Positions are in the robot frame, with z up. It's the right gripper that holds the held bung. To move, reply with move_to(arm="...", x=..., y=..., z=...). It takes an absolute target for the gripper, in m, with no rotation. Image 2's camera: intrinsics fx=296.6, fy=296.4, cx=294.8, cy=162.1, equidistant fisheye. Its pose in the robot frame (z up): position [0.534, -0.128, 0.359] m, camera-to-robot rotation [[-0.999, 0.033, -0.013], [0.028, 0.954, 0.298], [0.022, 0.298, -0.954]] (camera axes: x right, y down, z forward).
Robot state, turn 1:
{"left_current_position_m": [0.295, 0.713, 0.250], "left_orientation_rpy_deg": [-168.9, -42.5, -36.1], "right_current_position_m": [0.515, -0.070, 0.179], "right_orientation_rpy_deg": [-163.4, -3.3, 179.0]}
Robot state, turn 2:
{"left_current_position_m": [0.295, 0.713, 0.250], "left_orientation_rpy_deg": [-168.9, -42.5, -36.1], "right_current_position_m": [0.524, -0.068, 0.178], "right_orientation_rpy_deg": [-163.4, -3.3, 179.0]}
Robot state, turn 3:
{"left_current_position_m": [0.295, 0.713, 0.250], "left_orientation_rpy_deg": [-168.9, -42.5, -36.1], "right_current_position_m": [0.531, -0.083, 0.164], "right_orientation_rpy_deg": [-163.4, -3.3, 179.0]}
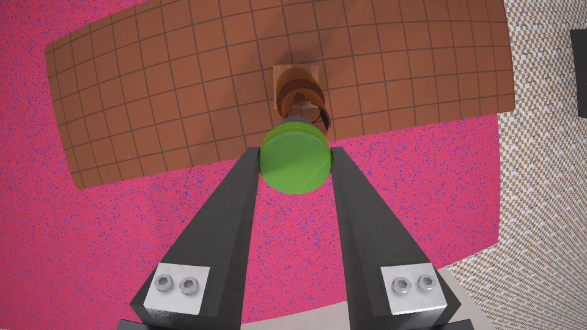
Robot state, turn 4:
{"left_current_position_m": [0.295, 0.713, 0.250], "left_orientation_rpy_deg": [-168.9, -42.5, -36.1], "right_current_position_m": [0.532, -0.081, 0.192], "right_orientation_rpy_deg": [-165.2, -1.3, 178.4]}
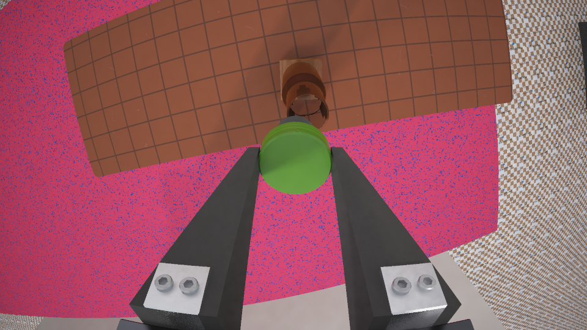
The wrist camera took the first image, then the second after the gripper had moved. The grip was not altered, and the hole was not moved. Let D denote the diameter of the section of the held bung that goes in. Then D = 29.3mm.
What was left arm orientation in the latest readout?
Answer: [-168.9, -42.5, -36.1]
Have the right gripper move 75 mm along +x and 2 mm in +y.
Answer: move_to(arm="right", x=0.607, y=-0.079, z=0.192)
